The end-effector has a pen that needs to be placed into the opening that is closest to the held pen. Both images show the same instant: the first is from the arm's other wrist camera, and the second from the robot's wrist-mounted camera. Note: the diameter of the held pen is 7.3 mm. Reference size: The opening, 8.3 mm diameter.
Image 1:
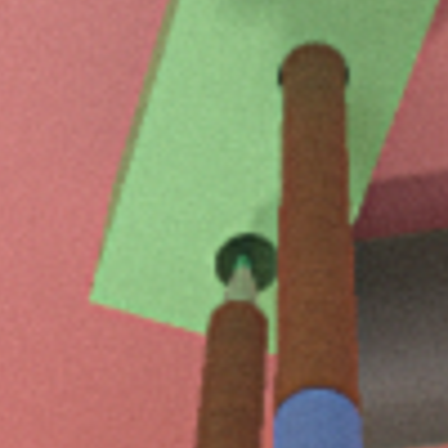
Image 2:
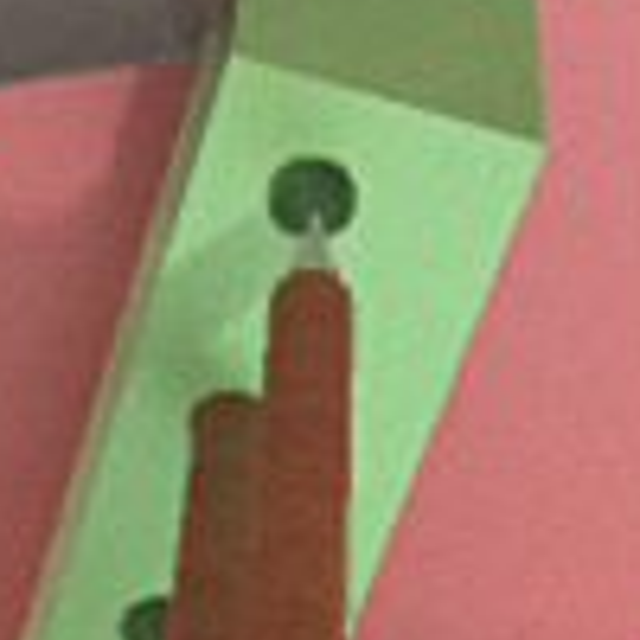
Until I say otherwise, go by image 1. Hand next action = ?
Tilt the pen's back end 3.0° towards the camera, pivoting on its leading end. Move the pen 1.2 mm away from the camera. Then push it straight in.
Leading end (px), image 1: (243, 258)
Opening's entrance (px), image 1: (247, 264)
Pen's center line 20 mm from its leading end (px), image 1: (237, 338)
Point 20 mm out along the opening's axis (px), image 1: (243, 335)
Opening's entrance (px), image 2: (311, 199)
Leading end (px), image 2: (316, 218)
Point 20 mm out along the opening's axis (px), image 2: (302, 313)
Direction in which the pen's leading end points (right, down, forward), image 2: [0.09, -0.60, 0.79]
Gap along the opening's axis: 1.2 mm
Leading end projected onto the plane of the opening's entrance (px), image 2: (316, 212)
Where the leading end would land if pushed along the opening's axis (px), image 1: (244, 254)
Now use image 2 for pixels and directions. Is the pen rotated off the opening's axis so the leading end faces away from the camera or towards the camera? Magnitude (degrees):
3.0° away
